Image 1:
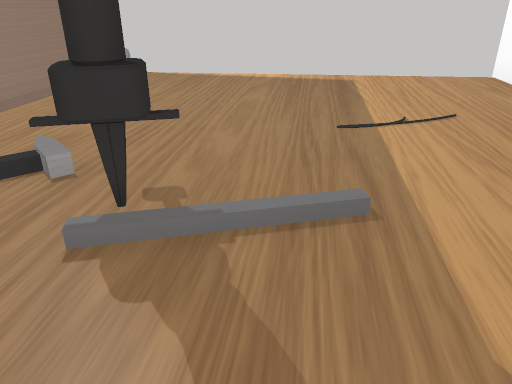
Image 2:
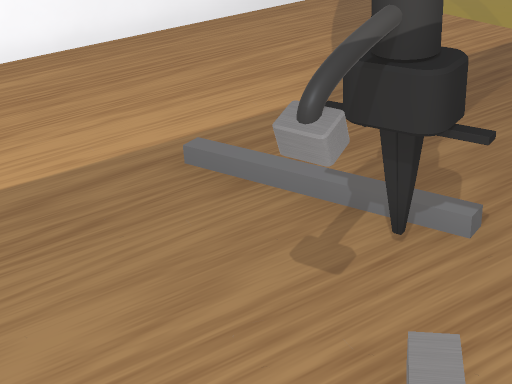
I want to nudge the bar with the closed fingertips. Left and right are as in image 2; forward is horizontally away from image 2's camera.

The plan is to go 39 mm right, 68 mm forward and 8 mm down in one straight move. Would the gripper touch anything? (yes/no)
yes
